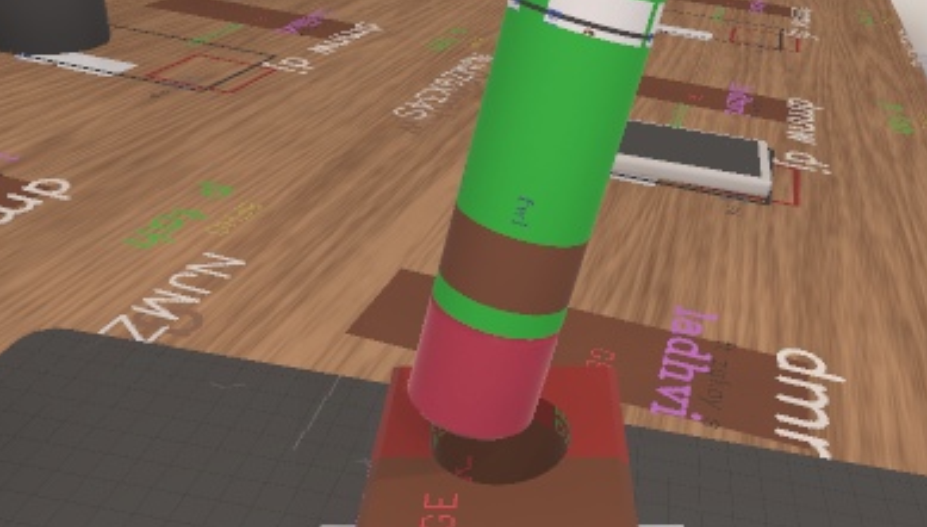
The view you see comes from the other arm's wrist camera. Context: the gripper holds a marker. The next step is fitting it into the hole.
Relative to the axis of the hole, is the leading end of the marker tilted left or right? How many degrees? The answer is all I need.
Left, 16°
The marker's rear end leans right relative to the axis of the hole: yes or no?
Yes
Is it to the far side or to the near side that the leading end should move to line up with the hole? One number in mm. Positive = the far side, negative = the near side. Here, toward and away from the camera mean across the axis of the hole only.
-2.4
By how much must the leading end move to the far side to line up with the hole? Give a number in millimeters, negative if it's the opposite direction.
-2.4
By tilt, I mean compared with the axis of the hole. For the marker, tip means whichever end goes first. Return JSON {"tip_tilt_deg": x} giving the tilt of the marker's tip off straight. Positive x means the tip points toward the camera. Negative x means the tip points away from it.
{"tip_tilt_deg": 6}
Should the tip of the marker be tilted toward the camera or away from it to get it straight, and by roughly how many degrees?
Away from the camera, 6°
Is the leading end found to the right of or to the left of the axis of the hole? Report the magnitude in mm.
Left, 3.8 mm
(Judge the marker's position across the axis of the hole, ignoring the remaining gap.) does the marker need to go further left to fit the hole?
no
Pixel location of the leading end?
(469, 405)
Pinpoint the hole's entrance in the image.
(499, 434)
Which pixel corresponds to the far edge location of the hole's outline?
(497, 390)
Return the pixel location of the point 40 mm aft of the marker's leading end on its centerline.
(555, 107)
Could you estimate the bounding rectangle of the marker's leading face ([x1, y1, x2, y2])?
[413, 374, 522, 439]
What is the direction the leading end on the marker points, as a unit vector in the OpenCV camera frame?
[-0.27, 0.91, 0.32]
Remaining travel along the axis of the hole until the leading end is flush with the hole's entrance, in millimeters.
2.8 mm
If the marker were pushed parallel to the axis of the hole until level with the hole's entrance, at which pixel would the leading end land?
(469, 422)
